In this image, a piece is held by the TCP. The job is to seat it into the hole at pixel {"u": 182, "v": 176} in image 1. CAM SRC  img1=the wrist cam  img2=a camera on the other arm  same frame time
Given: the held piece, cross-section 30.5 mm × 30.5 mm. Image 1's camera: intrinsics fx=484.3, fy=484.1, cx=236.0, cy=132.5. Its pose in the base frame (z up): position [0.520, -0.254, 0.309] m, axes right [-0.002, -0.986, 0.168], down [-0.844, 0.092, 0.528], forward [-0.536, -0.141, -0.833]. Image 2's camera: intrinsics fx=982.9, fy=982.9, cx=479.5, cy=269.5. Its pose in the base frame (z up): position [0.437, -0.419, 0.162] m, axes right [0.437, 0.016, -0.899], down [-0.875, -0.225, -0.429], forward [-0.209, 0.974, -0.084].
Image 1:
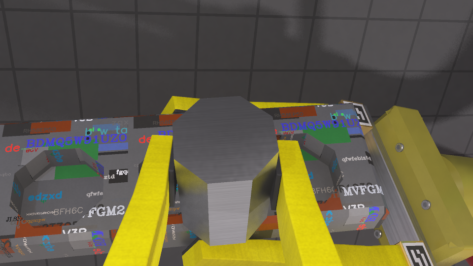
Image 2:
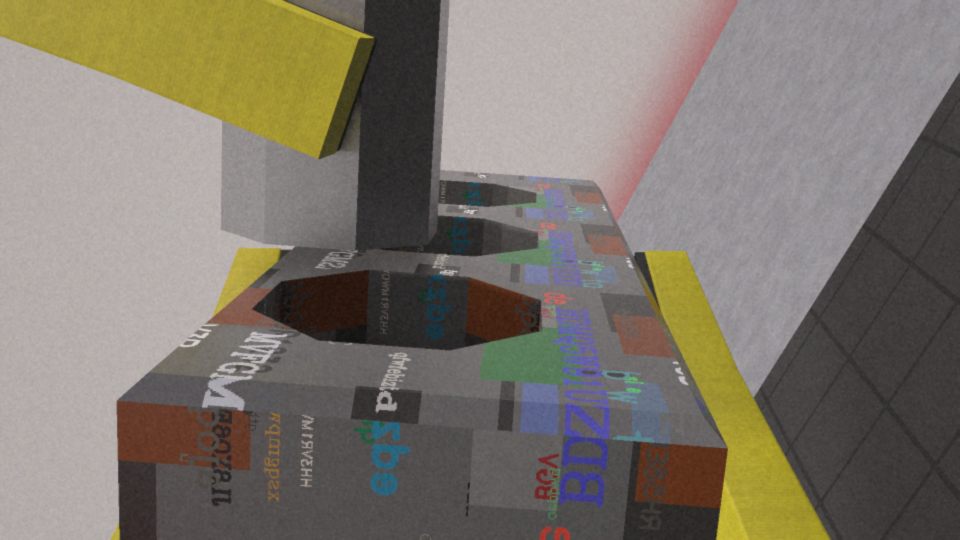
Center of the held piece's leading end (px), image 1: (223,205)
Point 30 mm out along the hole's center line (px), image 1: (179,131)
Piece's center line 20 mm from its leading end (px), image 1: (224,178)
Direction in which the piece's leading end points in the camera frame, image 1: [-0.03, 0.58, 0.82]
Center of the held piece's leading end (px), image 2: (332,230)
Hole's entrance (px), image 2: (438,232)
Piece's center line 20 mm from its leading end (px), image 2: (337,97)
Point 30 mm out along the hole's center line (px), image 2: (448,48)
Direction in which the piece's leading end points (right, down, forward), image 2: [-0.06, 0.98, 0.19]
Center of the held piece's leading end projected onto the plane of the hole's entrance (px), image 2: (332,243)
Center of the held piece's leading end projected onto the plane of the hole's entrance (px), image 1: (223,208)
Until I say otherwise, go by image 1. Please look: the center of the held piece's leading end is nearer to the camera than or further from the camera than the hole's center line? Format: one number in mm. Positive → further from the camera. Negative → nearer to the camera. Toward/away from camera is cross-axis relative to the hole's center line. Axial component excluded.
-13.6
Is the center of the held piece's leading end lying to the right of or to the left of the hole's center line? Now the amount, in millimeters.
15.8 mm right
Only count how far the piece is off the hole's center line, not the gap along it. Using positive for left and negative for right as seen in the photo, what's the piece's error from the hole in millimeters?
-15.8 mm
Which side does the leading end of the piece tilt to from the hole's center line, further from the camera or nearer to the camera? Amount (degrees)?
0 deg
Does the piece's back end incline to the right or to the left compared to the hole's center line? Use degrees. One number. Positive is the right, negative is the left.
-2
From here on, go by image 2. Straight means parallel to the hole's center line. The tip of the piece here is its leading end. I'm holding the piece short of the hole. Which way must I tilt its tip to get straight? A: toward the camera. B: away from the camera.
B
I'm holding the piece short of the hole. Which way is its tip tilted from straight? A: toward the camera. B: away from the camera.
A
